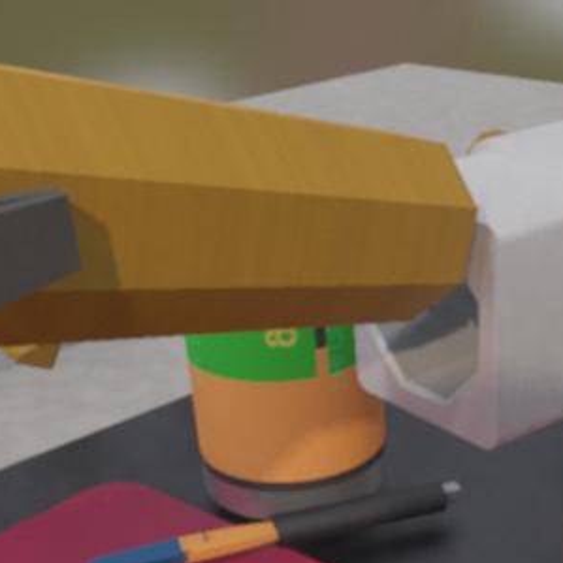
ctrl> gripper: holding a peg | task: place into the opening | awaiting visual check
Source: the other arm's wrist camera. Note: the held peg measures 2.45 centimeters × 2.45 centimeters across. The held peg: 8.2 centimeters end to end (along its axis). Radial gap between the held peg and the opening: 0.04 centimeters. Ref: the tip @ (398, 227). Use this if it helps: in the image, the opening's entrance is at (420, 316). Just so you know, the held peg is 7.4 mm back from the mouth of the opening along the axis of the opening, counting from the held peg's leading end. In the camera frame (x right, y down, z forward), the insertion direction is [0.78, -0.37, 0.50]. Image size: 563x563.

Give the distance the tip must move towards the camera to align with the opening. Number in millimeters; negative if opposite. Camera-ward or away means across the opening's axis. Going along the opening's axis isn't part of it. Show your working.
Tip at (398, 227), opening at (420, 316)
Gap along the axis ≈ 7.4 mm
Pushed straight in, it lands at (438, 216)
Its miss has a component of 44.6 px closer to the camera
Scale that way ≈ 4.07 px/mm
Offset = 44.6 / 4.07 = 11.0 mm
Answer: -11.0
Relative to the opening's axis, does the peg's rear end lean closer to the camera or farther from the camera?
closer
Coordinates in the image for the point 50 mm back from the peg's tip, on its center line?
(136, 213)
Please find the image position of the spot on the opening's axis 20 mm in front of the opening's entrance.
(316, 351)
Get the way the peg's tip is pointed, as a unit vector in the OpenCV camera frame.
[0.57, -0.21, 0.79]
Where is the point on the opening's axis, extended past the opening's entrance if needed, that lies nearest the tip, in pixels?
(382, 329)
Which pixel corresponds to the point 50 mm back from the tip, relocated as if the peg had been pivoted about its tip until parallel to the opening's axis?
(75, 317)
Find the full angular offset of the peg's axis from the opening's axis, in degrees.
23°
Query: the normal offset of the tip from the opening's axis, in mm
17.3 mm
